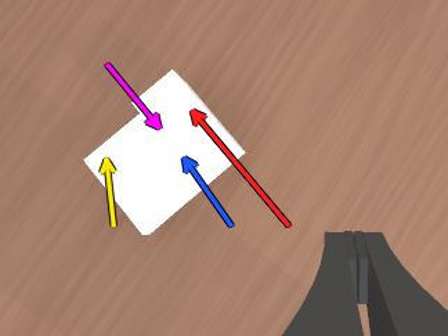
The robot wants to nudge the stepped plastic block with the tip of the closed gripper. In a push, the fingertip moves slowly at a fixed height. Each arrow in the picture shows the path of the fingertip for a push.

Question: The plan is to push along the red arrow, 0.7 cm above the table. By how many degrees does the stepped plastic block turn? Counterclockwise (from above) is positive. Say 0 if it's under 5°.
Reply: 43
